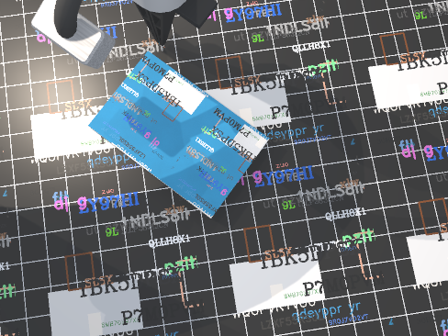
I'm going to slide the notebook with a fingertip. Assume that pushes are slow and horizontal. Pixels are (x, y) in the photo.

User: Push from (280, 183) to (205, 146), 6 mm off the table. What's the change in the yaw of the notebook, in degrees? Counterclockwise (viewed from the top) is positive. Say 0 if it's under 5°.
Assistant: 0
